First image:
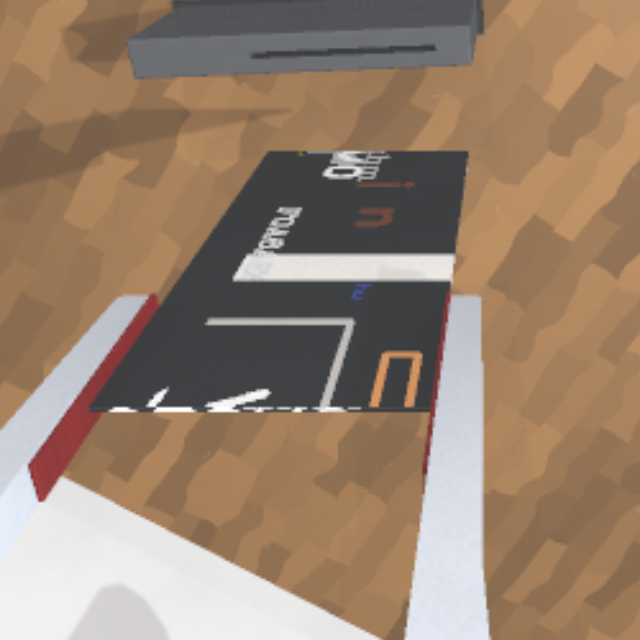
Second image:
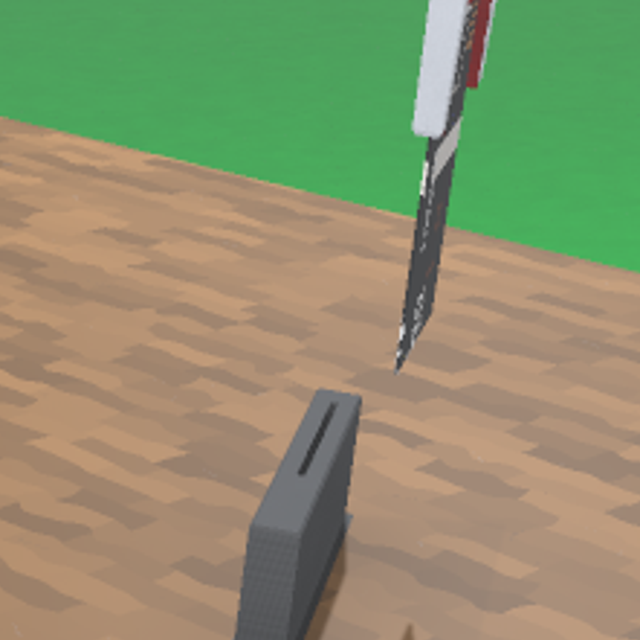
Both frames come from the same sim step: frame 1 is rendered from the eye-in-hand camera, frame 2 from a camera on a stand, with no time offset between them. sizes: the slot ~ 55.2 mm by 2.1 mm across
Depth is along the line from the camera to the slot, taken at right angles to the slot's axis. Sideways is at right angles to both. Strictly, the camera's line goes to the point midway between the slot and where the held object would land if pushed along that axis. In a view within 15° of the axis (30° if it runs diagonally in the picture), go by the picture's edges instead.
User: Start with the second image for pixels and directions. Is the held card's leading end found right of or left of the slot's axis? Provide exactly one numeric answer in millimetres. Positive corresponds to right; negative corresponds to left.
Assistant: 21
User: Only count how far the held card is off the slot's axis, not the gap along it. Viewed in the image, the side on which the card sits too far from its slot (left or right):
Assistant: Right
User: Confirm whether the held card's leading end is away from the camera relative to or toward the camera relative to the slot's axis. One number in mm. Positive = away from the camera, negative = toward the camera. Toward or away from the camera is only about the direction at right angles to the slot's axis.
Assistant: 9
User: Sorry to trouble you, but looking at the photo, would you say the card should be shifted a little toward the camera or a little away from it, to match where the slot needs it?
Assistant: toward
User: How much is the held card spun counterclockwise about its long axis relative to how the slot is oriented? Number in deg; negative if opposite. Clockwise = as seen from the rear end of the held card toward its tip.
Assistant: -2.5
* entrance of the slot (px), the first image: (342, 51)
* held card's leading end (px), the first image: (368, 152)
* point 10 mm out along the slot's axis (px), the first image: (334, 63)
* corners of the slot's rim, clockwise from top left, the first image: (250, 52), (434, 44), (434, 51), (251, 59)
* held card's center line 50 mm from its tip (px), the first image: (320, 267)
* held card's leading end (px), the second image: (413, 342)
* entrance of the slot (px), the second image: (318, 437)
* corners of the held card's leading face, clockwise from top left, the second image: (427, 314), (431, 314), (398, 373), (394, 372)
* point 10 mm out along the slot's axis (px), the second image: (323, 401)
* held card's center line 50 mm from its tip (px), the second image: (441, 155)
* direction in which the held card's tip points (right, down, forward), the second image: [-0.10, 0.94, 0.32]
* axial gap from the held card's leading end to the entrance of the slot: 26 mm
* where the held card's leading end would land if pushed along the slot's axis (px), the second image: (399, 437)
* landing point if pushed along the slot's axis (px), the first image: (385, 111)
